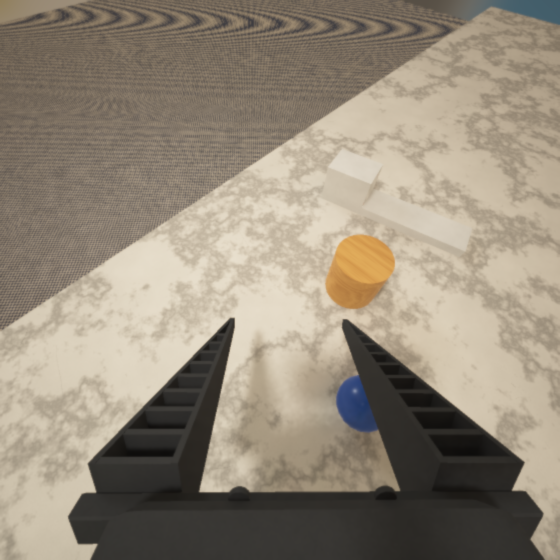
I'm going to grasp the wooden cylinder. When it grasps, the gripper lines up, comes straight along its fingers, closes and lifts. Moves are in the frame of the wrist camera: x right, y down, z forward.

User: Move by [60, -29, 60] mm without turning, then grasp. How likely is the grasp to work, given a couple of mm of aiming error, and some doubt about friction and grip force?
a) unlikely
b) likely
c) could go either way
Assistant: b

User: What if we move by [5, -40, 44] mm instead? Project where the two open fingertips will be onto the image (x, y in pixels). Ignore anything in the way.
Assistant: [251, 260] and [335, 262]

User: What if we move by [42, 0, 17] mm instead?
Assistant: [302, 318] and [399, 319]

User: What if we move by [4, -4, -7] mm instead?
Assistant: [239, 316] and [351, 317]
